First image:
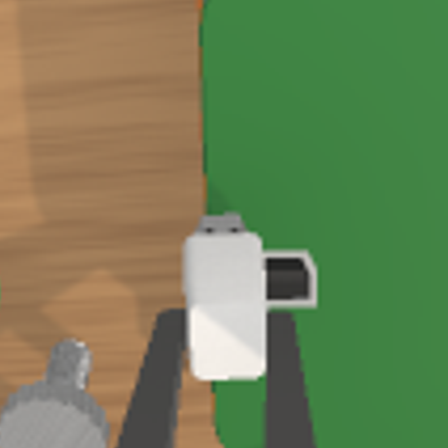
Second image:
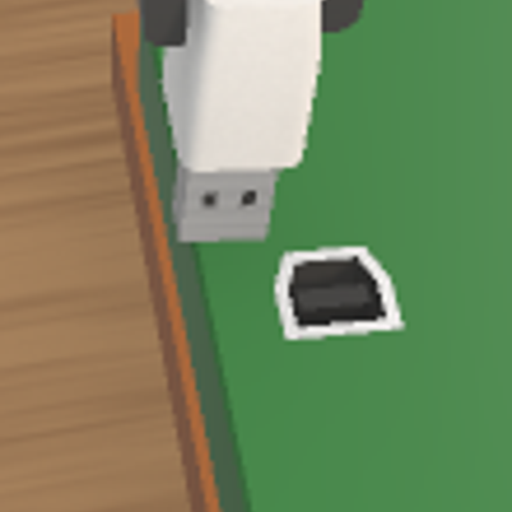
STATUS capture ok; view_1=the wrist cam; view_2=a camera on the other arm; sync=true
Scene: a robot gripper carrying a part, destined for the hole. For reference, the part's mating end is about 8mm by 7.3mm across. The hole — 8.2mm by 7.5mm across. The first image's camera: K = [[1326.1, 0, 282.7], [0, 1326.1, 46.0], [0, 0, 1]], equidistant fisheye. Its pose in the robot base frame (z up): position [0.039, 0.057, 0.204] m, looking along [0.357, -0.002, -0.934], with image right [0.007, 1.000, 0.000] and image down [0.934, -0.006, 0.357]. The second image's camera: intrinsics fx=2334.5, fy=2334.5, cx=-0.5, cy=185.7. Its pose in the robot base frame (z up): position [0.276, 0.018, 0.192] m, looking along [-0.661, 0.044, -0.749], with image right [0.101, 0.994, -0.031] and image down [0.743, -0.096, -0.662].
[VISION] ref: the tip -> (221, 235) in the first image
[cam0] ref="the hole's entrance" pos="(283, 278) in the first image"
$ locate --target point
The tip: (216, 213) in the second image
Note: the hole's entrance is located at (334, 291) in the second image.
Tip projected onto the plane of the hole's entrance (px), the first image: (221, 229)
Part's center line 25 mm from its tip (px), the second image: (246, 11)
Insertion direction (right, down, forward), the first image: [0.00, -0.36, 0.93]
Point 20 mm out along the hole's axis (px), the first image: (283, 350)
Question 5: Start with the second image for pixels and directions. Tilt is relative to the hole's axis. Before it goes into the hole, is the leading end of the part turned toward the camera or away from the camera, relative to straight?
toward
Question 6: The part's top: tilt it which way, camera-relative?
Toward the camera.
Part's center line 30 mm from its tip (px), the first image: (228, 338)
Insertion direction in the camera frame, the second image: [0.03, 0.66, 0.75]
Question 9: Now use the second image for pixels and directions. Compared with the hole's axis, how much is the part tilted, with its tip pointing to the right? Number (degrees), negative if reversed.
-3.5
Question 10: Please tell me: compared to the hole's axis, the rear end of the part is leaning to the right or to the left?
Right
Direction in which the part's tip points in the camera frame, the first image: [-0.07, -0.32, 0.94]
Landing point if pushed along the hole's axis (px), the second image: (215, 227)
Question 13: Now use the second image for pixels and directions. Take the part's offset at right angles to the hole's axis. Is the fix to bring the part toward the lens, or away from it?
Toward the lens, 6.3 mm.
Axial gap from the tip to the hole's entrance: 2.0 mm
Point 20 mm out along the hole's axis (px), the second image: (352, 142)
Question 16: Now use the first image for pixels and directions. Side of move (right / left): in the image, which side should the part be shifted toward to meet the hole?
Right
